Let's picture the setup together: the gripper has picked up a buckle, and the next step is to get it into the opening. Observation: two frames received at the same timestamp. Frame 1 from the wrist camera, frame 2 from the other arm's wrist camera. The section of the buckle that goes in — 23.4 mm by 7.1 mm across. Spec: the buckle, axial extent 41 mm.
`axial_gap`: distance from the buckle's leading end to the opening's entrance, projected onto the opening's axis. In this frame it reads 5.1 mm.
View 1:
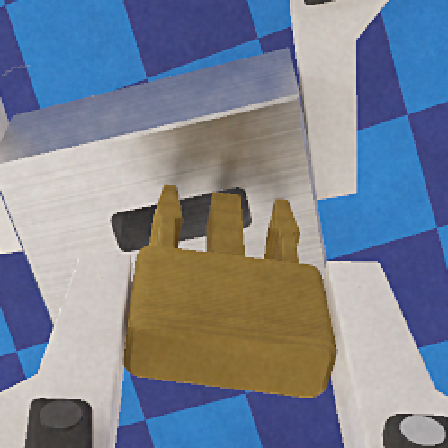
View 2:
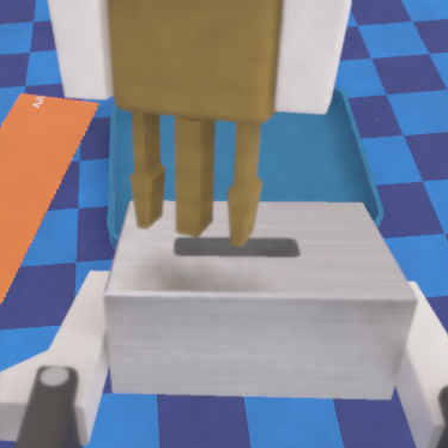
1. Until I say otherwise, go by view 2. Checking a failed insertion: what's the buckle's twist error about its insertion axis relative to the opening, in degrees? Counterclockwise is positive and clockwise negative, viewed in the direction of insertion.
-21°
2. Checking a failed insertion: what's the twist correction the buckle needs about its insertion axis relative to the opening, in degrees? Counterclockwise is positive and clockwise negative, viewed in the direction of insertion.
21°
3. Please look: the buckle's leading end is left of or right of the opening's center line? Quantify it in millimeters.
Left, 8.1 mm
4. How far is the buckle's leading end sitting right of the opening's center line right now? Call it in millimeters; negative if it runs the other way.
-8.1
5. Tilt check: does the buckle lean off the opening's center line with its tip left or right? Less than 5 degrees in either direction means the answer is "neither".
neither
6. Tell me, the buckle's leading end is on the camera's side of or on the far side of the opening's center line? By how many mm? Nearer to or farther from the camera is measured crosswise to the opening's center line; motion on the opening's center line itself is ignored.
Camera's side, 3.2 mm
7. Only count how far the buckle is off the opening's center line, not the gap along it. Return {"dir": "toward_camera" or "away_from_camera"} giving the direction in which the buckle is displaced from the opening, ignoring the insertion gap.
{"dir": "toward_camera"}
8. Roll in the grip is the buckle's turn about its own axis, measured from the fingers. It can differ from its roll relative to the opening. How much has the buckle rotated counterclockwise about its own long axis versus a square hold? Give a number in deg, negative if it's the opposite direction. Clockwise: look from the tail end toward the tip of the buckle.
-6
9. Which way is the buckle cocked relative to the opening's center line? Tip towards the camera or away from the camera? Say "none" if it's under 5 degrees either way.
none
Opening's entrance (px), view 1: [180, 220]
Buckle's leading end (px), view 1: [222, 210]
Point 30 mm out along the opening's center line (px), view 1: [175, 318]
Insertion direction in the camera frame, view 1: [0.09, -0.60, 0.80]
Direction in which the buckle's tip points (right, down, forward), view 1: [0.08, -0.60, 0.80]
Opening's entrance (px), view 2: [235, 246]
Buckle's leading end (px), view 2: [194, 229]
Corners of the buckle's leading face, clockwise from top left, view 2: [136, 227], [152, 213], [253, 230], [241, 246]
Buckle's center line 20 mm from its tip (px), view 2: [195, 120]
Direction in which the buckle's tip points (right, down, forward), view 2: [0.02, 0.82, 0.57]
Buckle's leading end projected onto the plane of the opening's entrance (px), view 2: [194, 253]
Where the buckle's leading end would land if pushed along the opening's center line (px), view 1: [222, 196]
